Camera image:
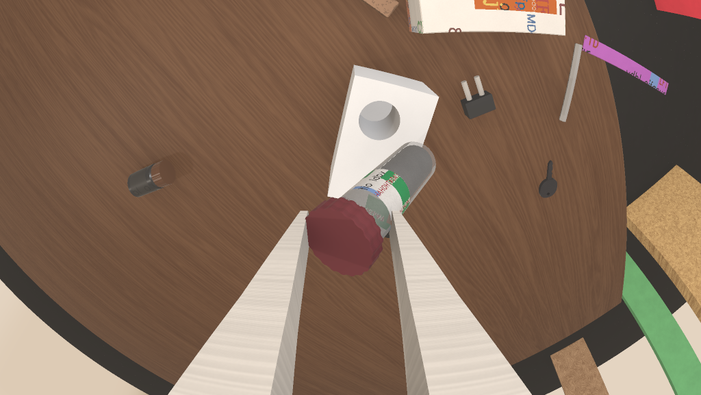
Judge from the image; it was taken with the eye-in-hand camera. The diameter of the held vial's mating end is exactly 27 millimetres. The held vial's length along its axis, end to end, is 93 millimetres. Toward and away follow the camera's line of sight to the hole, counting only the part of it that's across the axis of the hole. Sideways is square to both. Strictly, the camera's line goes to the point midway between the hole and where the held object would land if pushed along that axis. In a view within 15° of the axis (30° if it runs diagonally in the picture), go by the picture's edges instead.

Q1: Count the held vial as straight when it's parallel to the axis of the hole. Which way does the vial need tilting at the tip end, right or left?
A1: Left

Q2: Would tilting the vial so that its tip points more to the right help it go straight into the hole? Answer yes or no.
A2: no

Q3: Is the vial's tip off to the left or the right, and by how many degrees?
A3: The right, 28°

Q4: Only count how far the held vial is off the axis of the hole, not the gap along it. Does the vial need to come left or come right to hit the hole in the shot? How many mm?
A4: Left, 13.2 mm

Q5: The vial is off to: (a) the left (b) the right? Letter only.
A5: b

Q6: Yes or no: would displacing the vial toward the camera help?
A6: Yes

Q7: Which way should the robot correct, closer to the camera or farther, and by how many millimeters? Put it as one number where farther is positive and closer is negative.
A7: -27.2 mm

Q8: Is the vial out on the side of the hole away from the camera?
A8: Yes

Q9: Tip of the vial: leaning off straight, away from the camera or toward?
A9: Away
